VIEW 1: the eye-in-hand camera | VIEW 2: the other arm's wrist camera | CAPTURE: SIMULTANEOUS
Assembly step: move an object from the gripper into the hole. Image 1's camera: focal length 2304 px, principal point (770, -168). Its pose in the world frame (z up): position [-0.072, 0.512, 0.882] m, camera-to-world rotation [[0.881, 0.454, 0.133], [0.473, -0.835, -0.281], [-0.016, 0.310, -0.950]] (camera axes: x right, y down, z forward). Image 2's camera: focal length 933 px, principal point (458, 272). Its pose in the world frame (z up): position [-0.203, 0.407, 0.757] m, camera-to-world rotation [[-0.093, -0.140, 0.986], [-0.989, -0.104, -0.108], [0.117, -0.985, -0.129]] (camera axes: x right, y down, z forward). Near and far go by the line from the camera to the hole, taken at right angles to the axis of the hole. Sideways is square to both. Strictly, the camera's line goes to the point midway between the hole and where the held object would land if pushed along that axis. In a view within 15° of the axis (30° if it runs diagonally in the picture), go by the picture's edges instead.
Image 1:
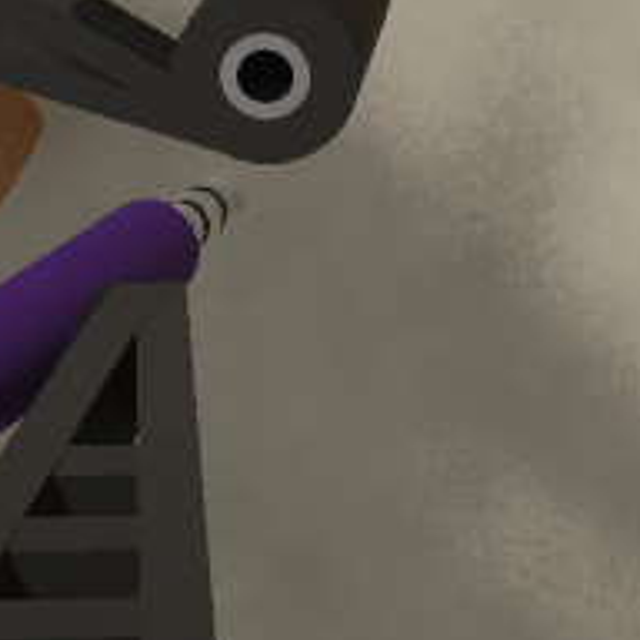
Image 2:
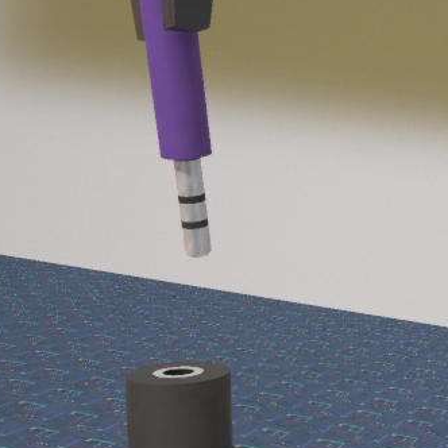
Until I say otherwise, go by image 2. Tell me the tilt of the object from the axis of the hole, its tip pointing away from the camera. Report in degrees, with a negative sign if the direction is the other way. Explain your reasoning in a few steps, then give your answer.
If it were straight, the object would be seen about 84° from end-on
It's seen about 73° from end-on
Its tail end leans 84 - 73 = 11° closer to the camera, so its tip points farther from the camera
So: 11
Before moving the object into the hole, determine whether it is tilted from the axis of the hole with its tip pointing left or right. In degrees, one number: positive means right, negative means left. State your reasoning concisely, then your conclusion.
Tip at (199, 254)
20 mm back along its center line: (180, 109)
If it were straight, that would be at (194, 107)
The difference has a component of 13.6 px left
At about 7.81 px/mm, that's 13.6 / 7.81 = 1.7 mm
Its tail end leans asin(1.7 / 20) = 5° that way, so its tip points right
So: 5
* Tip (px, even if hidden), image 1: (222, 197)
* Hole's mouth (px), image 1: (265, 76)
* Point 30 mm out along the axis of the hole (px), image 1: (190, 230)
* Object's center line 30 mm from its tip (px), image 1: (44, 325)
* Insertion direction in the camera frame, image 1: [-0.06, -0.22, 0.97]
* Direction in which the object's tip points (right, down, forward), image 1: [0.10, -0.08, 0.99]
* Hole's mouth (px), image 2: (178, 372)
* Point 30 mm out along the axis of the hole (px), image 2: (170, 154)
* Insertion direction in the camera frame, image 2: [0.00, 0.99, 0.12]
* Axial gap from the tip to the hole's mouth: 16.2 mm
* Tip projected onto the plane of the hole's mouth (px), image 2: (202, 370)
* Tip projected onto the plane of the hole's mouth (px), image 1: (260, 117)
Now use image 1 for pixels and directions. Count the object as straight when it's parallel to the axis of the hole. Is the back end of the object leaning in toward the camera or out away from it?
toward
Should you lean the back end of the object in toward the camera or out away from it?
away
